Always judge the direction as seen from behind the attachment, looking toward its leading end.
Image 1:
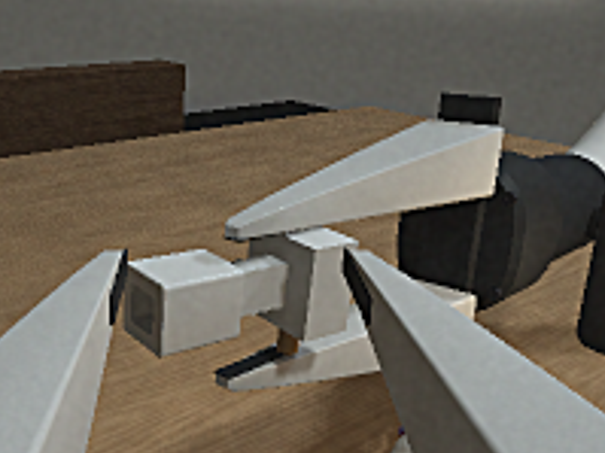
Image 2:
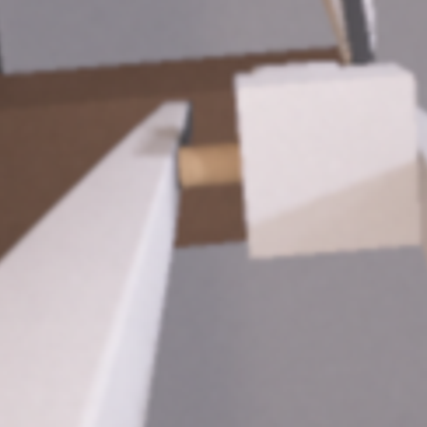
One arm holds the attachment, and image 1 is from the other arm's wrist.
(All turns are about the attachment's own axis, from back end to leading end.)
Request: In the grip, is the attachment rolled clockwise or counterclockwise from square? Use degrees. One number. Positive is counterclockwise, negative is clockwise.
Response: 4
